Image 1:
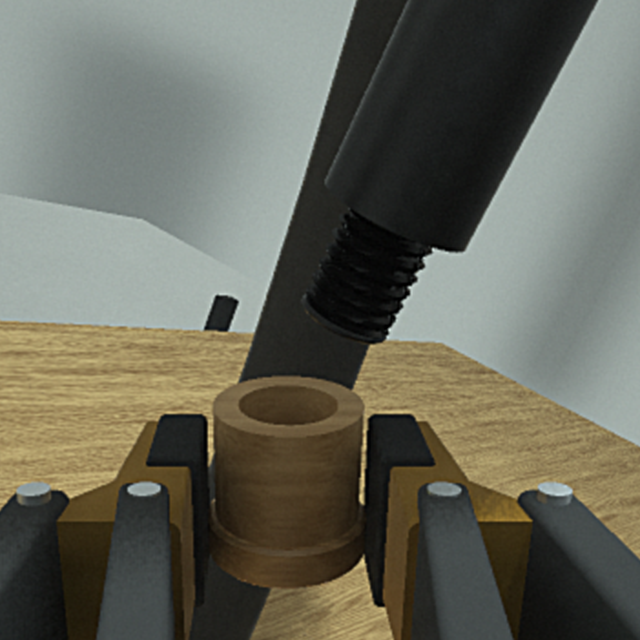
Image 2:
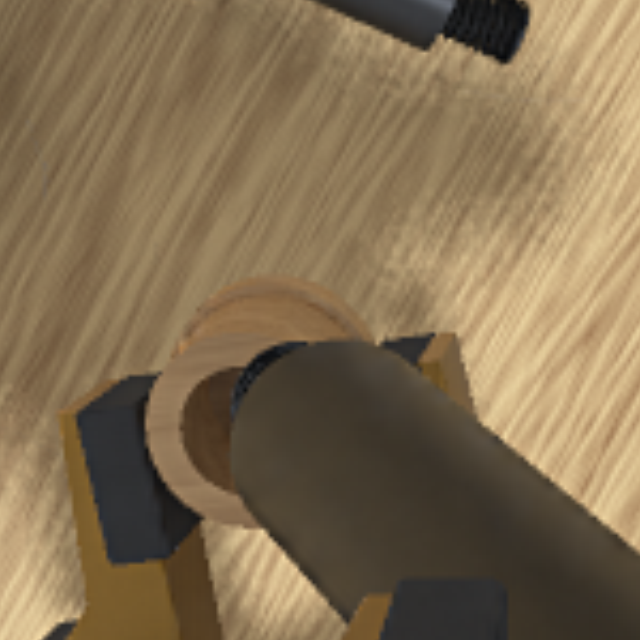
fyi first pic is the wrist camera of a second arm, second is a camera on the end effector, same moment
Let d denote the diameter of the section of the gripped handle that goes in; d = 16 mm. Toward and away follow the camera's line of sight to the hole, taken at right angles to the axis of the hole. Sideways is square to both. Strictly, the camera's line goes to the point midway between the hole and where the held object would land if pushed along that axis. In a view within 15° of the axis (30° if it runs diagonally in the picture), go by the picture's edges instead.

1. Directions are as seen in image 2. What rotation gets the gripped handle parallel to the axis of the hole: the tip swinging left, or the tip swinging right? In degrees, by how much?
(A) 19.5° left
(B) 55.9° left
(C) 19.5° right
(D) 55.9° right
C
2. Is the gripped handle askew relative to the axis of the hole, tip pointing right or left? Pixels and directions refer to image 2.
left
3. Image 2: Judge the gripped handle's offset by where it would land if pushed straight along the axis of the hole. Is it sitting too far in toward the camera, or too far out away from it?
Too far in toward the camera
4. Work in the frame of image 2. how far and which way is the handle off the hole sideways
3.0 mm right
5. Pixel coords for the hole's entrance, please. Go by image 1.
(288, 404)
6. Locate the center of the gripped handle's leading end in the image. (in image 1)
(342, 321)
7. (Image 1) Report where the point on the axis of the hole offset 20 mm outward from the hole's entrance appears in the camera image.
(290, 287)
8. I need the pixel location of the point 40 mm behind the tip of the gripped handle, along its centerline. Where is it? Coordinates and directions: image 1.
(461, 82)
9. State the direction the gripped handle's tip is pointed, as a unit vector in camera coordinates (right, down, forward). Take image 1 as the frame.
[-0.39, 0.79, 0.48]
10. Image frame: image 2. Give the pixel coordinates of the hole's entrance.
(247, 432)
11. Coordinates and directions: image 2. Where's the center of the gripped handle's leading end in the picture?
(293, 404)
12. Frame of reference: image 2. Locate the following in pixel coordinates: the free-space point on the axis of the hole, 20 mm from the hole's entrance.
(218, 479)
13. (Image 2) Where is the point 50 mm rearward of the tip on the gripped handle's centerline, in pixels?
(423, 530)
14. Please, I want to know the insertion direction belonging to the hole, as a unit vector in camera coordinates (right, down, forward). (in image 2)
[-0.01, -0.40, 0.92]
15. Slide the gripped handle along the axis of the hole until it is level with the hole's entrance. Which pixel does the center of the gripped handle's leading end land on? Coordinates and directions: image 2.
(308, 378)
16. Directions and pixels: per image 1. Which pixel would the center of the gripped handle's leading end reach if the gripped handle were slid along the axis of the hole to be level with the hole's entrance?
(339, 391)
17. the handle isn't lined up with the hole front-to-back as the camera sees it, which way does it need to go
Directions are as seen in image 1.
forward, toward the camera
